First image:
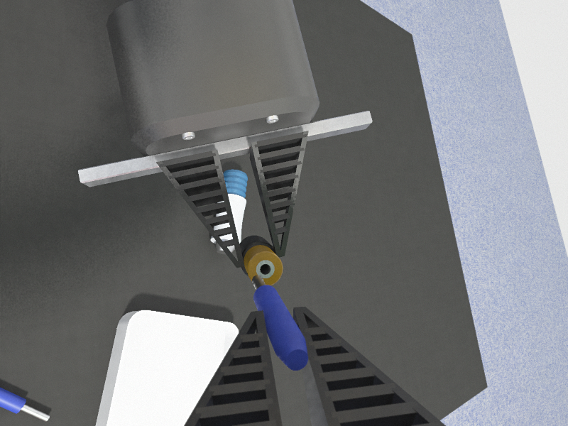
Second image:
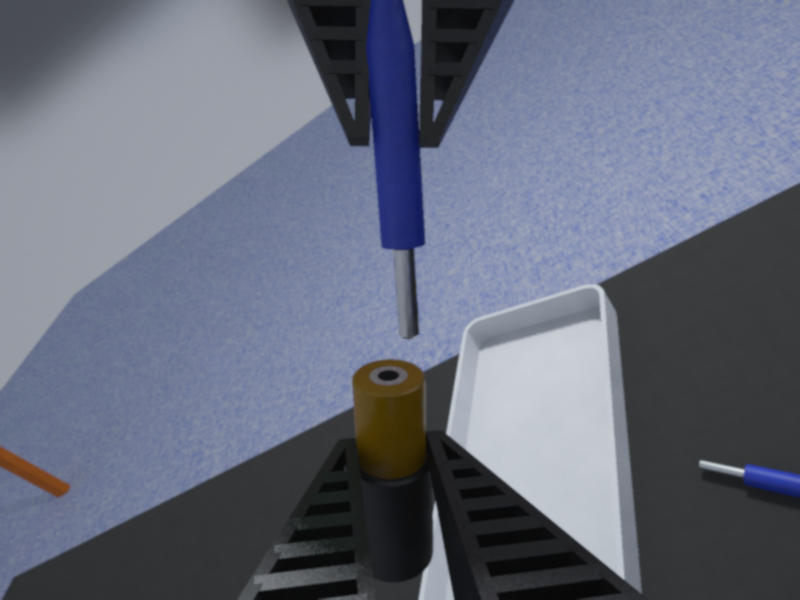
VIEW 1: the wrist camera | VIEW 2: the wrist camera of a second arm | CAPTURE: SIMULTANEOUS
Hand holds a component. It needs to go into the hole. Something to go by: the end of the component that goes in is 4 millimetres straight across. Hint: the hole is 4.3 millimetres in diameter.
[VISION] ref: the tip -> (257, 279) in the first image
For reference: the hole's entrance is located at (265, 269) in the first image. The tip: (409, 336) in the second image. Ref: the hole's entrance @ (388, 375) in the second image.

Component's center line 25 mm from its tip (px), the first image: (269, 304)
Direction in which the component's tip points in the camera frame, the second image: [0.07, 0.96, 0.27]
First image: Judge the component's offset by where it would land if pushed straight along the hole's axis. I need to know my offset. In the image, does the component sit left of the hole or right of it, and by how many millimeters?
Left of it, 4.1 mm
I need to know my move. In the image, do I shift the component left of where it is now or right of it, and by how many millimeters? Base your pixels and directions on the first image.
Right of it, 4.1 mm
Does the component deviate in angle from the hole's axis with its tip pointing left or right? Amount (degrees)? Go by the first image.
3° left
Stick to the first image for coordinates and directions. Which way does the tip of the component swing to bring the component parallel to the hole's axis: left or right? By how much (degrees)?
3° right
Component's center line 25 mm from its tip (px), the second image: (400, 207)
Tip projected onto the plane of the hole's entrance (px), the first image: (255, 275)
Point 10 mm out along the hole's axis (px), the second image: (386, 329)
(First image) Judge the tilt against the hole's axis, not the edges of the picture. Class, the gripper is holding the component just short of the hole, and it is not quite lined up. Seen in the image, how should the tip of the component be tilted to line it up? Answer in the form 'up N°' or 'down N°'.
down 6°
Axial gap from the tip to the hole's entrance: 7.3 mm
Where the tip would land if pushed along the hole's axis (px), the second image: (410, 370)
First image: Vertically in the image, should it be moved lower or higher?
Higher
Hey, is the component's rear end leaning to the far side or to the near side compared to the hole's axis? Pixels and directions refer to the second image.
Far side
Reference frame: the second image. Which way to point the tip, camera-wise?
Away from the camera.
